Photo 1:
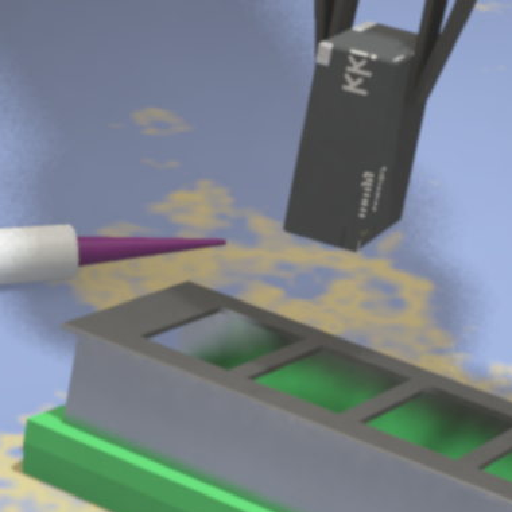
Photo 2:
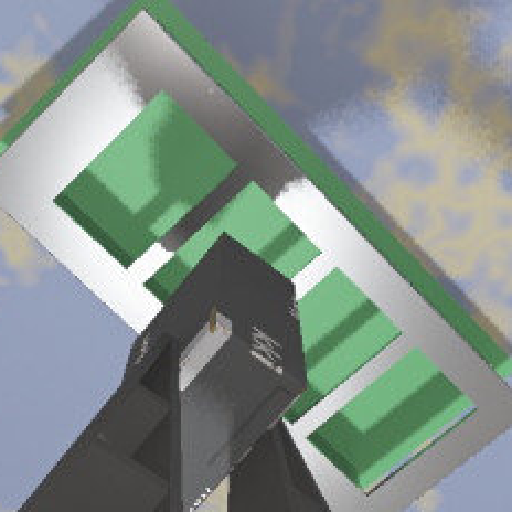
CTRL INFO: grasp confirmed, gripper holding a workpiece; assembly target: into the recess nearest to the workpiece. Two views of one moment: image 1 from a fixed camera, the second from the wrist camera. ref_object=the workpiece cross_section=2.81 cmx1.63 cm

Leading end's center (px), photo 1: (342,226)
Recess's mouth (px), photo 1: (330,378)
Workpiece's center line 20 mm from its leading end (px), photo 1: (361,134)
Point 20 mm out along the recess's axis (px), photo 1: (351,290)
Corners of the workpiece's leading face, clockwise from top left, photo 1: (285,232), (330,202), (397,221), (354,252)
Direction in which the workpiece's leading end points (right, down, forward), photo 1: [-0.15, 0.89, 0.44]
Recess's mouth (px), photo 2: (231,268)
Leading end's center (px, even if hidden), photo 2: (212,312)
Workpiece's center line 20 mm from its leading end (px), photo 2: (207,362)
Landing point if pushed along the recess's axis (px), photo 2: (214,254)
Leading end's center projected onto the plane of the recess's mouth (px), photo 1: (310,370)
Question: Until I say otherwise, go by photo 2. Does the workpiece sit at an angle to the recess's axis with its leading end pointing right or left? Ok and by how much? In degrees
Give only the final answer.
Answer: 1° right
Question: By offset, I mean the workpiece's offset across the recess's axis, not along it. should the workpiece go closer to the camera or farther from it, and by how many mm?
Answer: farther from the camera, 3.3 mm
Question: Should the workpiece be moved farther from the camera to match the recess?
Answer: Yes
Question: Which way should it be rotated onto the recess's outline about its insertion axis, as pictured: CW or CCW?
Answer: CW
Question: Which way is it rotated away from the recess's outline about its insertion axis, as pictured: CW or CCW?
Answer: CCW
